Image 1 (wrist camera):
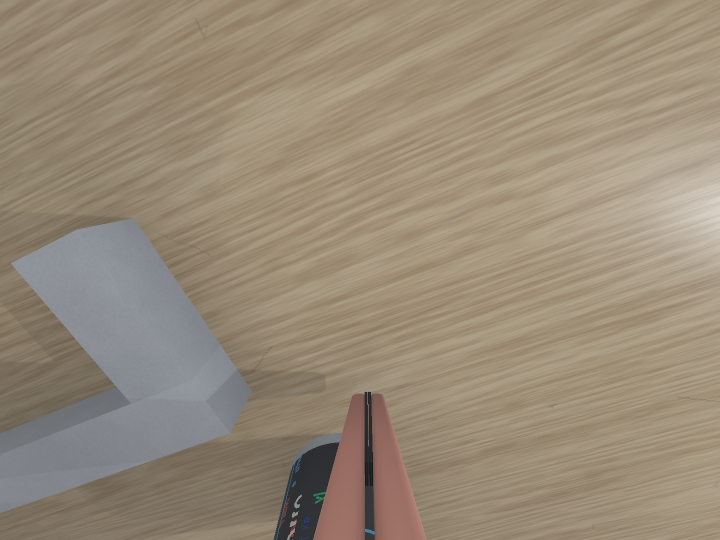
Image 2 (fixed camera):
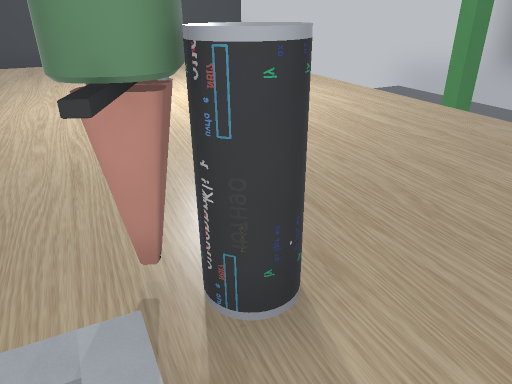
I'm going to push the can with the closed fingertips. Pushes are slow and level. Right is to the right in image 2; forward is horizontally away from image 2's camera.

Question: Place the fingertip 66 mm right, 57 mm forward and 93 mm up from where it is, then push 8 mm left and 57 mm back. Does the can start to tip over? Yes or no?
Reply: Yes

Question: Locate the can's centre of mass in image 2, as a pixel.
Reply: (250, 174)
